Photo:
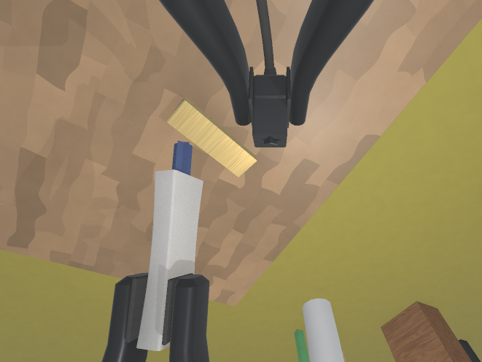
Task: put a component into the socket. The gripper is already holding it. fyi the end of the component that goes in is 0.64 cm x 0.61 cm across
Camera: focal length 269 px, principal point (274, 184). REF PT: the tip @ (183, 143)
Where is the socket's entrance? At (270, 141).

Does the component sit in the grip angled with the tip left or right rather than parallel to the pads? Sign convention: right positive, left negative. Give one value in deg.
-1
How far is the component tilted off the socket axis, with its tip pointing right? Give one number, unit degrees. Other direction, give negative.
0
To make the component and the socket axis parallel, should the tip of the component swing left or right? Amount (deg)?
0°
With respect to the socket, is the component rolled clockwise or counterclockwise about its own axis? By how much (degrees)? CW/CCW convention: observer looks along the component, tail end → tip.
Counterclockwise, 17°
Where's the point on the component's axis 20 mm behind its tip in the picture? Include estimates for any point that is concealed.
(179, 197)
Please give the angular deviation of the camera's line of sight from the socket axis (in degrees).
67°
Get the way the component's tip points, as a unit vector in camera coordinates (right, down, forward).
[0.00, -0.98, 0.22]
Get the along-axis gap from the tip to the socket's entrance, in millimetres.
1 mm
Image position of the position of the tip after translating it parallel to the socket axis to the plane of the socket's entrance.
(183, 140)
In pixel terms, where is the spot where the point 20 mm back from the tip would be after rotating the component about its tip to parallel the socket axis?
(179, 197)
